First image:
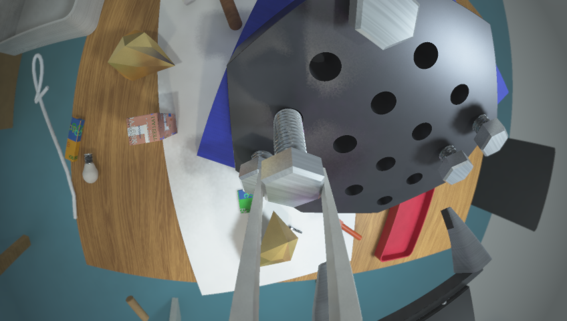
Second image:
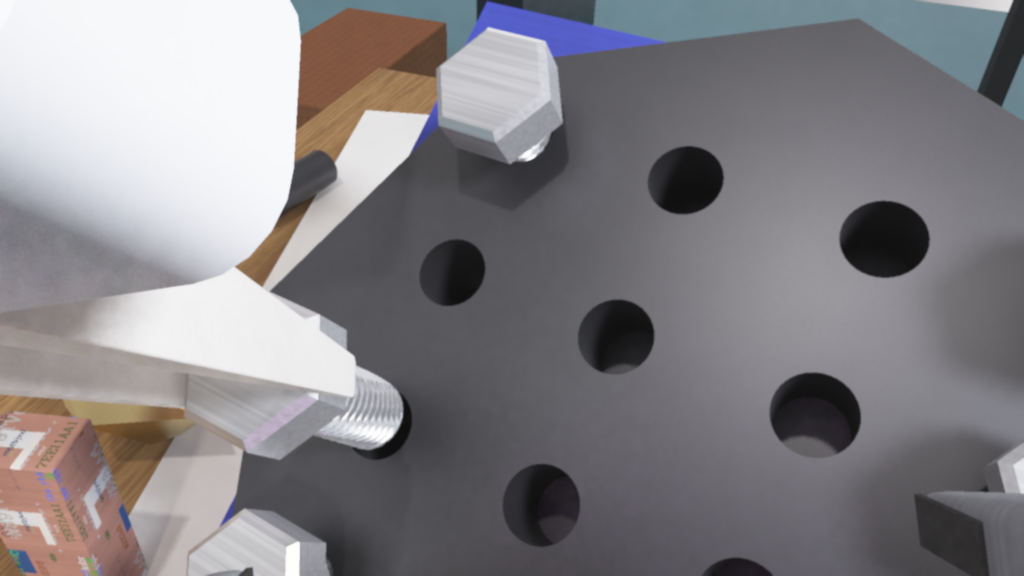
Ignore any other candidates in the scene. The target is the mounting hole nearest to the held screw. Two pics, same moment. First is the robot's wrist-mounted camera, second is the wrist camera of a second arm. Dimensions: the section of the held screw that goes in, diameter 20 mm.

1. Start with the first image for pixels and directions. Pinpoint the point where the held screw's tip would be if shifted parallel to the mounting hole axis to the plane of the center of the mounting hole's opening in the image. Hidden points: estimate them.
x=287, y=117
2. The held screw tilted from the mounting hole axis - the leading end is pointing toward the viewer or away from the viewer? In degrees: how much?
0 degrees
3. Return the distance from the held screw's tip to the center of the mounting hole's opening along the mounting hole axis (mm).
2.6
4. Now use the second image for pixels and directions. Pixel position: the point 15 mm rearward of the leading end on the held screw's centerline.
x=346, y=403
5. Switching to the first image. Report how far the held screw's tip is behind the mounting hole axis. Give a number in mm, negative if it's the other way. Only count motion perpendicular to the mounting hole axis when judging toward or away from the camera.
-2.2
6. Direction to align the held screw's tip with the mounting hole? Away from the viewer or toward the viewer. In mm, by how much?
2.2 mm away
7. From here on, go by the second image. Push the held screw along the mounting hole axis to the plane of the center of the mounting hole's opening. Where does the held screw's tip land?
x=375, y=415
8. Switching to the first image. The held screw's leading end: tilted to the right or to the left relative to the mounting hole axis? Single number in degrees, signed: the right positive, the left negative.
-2
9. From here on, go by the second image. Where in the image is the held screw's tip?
x=371, y=413
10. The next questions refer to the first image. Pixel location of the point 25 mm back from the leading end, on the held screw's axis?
x=289, y=143
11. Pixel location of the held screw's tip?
x=287, y=119
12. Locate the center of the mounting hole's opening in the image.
x=289, y=119
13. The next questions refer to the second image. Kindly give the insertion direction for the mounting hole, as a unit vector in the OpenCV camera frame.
[0.30, 0.31, 0.90]
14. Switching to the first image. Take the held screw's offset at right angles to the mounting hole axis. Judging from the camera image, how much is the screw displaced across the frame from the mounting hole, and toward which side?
0.9 mm toward the left
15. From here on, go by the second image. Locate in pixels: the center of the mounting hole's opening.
x=378, y=422
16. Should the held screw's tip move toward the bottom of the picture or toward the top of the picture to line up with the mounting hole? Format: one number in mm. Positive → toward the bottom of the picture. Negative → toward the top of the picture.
1.7
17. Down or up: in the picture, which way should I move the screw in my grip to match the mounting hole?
down
